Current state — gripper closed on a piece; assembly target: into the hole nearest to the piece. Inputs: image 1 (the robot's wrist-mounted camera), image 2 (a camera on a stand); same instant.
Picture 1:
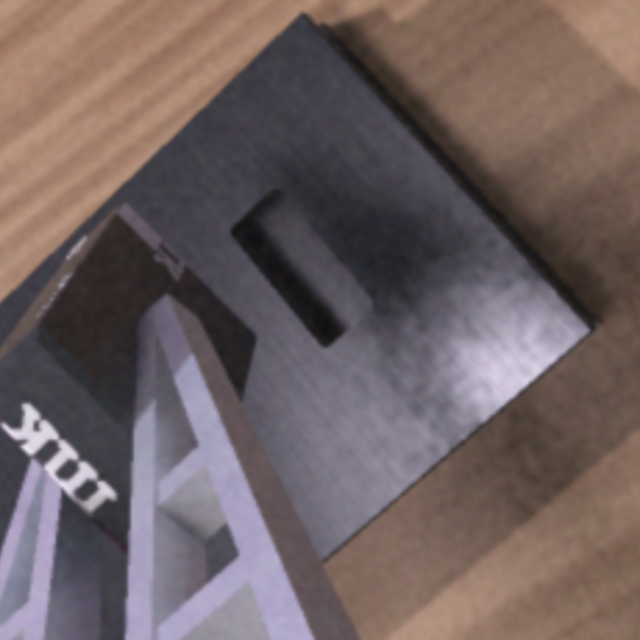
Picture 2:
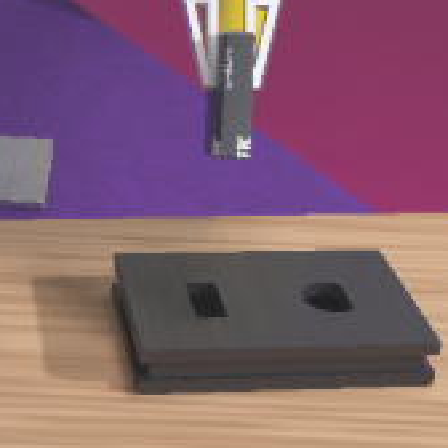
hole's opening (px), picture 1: [299, 266]
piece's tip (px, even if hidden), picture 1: [164, 292]
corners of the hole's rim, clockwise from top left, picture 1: [227, 231], [276, 185], [376, 304], [324, 351]
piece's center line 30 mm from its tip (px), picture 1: [105, 419]
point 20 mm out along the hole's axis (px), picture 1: [255, 272]
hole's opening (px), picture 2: [205, 299]
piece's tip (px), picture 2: [225, 157]
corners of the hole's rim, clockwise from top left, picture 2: [183, 282], [214, 282], [228, 317], [197, 318]
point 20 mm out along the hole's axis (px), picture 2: [211, 243]
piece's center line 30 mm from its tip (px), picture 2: [231, 53]
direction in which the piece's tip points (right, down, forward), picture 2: [-0.04, 0.99, 0.14]
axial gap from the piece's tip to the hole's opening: 48.4 mm
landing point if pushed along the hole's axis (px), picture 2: [210, 299]
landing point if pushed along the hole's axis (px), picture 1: [293, 275]
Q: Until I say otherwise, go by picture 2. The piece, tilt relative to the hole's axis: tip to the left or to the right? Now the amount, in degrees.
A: right, 3 degrees
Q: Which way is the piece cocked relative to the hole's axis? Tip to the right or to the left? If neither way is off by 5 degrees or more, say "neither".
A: neither
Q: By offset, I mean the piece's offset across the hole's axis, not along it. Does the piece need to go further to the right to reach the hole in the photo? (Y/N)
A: N
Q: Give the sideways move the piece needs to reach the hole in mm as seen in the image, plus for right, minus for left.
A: -1.3 mm
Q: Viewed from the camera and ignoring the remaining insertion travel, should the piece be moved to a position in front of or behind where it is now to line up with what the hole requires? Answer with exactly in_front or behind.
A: in_front
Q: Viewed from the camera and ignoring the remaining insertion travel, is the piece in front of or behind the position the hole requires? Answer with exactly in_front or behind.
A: behind
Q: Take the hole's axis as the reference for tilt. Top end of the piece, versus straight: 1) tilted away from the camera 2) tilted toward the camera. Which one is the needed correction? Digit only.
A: 2
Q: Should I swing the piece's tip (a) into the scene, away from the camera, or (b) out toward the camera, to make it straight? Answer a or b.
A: a
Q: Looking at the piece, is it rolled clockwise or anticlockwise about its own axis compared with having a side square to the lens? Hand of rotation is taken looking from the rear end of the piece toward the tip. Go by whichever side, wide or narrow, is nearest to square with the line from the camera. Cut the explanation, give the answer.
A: anticlockwise
